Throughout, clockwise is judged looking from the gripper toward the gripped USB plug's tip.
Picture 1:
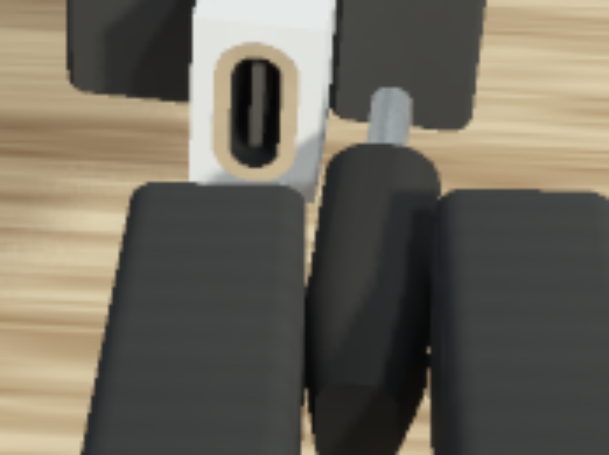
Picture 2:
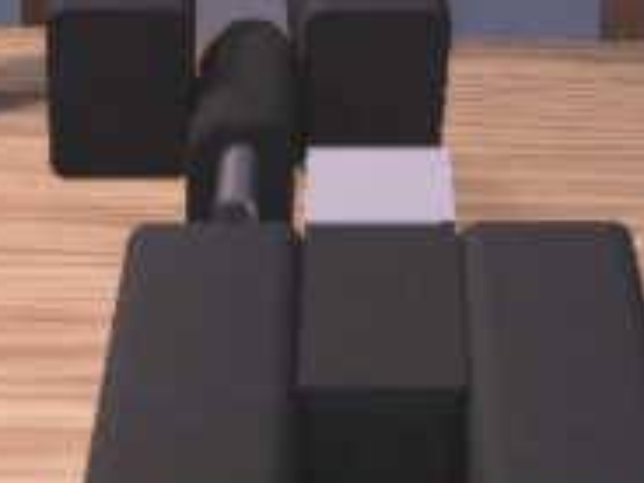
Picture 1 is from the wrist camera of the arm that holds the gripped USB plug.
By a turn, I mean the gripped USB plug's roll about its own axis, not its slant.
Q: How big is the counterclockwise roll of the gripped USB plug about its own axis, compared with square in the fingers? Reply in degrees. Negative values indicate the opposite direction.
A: 0
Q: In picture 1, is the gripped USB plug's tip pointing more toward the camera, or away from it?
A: away
